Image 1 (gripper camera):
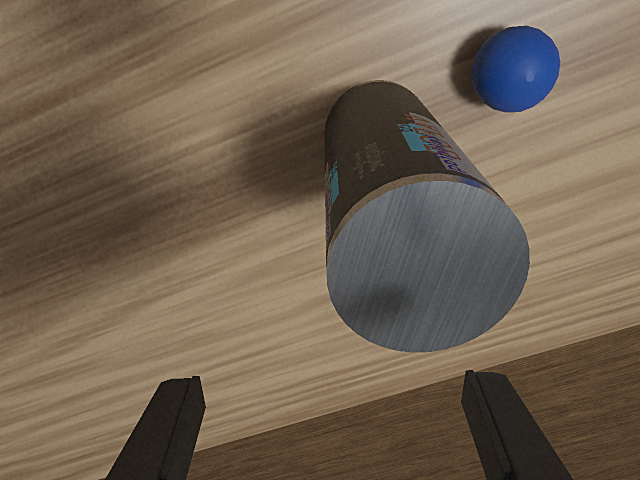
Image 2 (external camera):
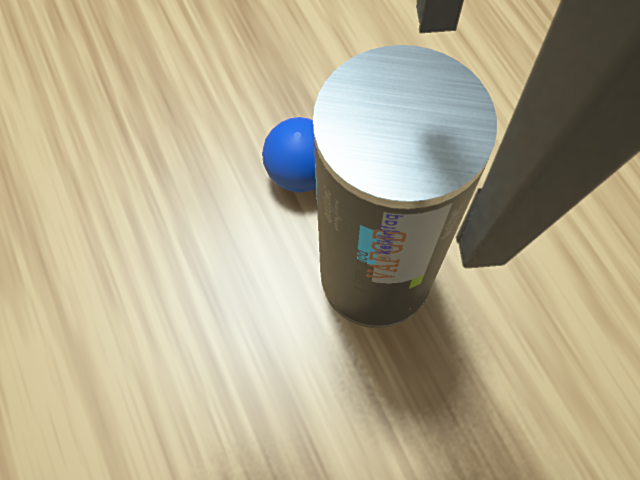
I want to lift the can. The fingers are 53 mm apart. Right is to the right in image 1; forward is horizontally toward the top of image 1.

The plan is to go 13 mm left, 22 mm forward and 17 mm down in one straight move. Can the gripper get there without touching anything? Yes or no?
Yes
